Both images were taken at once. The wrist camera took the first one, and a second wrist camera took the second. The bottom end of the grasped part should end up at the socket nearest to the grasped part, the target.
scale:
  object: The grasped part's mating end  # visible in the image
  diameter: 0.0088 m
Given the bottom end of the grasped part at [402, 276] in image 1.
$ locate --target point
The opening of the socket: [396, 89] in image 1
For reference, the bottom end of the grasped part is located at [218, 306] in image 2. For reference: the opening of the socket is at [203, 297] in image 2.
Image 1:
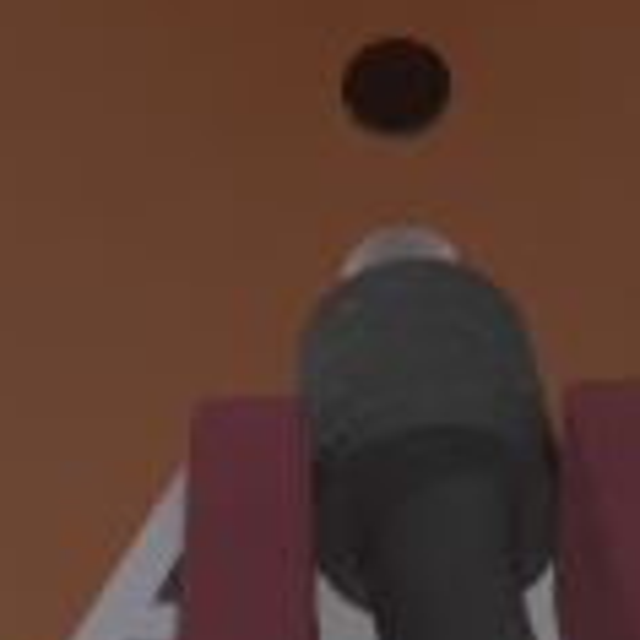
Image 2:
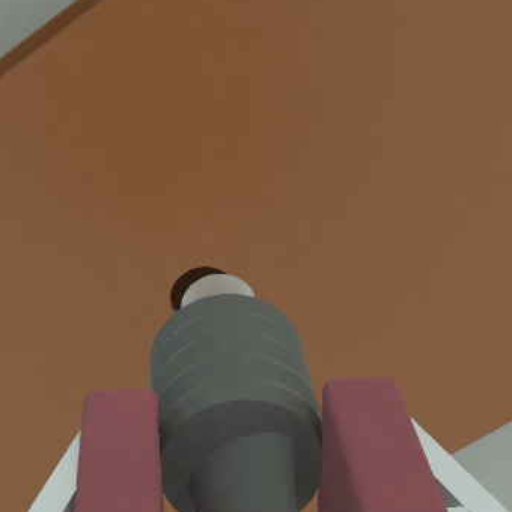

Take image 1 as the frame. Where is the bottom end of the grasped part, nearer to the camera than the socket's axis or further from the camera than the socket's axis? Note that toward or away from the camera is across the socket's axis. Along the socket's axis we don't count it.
Further

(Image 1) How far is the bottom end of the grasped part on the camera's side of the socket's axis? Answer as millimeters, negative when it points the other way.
-7.7
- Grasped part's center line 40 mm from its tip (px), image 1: [450, 626]
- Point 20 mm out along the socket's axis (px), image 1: [407, 195]
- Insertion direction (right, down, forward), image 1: [0.00, -0.52, 0.85]
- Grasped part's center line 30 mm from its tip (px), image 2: [240, 460]
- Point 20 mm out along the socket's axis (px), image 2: [217, 373]
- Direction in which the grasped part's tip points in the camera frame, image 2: [-0.02, -0.51, 0.86]
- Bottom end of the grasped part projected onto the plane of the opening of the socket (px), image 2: [205, 244]
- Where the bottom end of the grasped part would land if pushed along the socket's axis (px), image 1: [393, 173]
